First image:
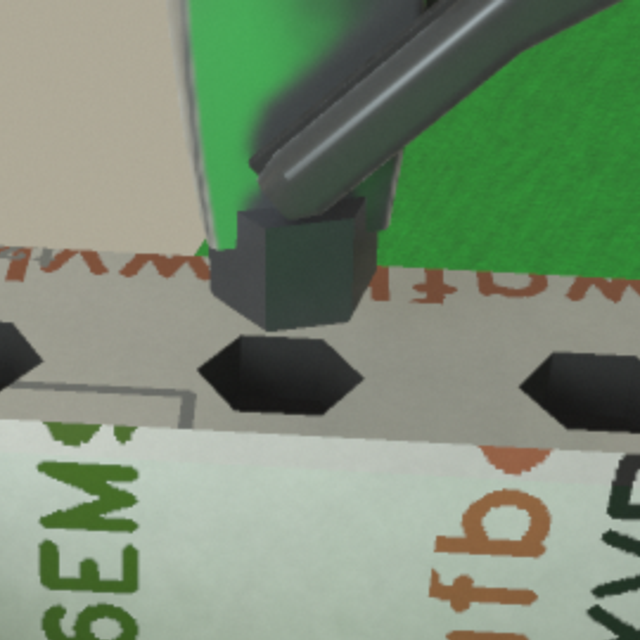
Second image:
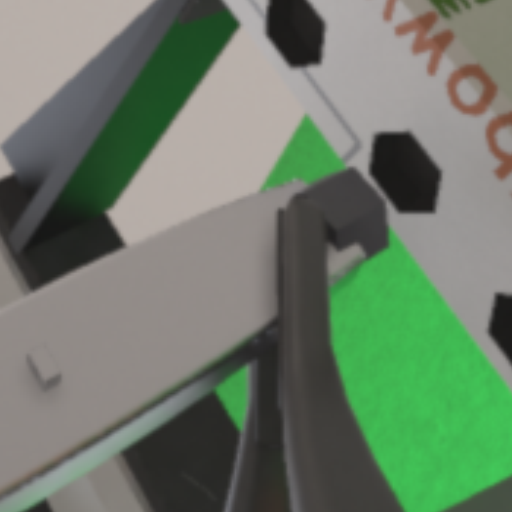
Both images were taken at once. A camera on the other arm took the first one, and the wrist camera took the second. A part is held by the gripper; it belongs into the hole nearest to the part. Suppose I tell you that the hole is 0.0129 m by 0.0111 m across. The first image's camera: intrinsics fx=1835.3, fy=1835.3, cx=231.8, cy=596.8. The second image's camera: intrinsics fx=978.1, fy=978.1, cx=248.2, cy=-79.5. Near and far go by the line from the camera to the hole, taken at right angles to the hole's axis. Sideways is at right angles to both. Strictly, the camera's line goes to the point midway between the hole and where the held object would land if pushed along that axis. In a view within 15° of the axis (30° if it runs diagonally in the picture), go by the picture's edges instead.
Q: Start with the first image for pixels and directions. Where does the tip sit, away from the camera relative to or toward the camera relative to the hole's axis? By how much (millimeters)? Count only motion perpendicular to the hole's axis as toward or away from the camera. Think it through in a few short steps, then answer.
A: The first image: tip at (293, 287), hole at (280, 374)
The second image: tip at (359, 208), hole at (403, 172)
Let g be the gap along the axis, d the offset away from the first image's camera, and s the offset to the right in the first image
s ≈ 0.6 mm
In the first image it looks 6.3 mm out along the axis: 0.85 g + 0.52 d = 6.3
In the second image it looks 7.2 mm out along the axis: 0.71 g - 0.7 d - 0.09 s = 7.2
Solving: g = 8.5 mm, d = -1.8 mm
Answer: toward, 1.8 mm
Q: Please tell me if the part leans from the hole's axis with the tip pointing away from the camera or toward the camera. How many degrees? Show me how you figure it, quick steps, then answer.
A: Tip at (293, 287)
20 mm back along its center line: (294, 28)
If it were straight, that would be at (310, 16)
The difference has a component of 11.4 px toward the camera
At about 5.75 px/mm, that's 11.4 / 5.75 = 2.0 mm
Its back end leans asin(2.0 / 20) = 6° that way, so its tip points away from the camera
Answer: away, 6°
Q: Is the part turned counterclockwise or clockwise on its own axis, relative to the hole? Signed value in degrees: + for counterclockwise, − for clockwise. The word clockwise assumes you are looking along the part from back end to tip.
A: 13
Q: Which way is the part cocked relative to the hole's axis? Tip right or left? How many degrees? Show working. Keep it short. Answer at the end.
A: Tip at (293, 287)
20 mm back along its center line: (294, 28)
If it were straight, that would be at (310, 16)
The difference has a component of 15.7 px left
At about 15.37 px/mm, that's 15.7 / 15.37 = 1.0 mm
Its back end leans asin(1.0 / 20) = 3° that way, so its tip points right
Answer: right, 3°
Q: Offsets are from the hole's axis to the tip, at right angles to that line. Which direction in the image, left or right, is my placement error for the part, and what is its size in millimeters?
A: Right, 0.6 mm
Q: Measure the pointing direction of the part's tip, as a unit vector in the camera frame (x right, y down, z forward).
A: [0.02, 0.72, 0.69]
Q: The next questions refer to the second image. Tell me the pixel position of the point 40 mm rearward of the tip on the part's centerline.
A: (80, 366)
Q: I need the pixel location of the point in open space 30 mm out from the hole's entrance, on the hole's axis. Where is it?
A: (239, 275)
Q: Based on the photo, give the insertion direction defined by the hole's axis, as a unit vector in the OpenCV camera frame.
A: [0.71, -0.21, 0.67]
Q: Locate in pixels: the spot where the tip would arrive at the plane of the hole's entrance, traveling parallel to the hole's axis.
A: (399, 183)
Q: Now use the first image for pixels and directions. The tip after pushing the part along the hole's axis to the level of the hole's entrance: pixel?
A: (287, 387)
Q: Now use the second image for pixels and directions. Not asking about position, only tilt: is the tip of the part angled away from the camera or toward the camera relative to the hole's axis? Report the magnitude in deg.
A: toward, 6°
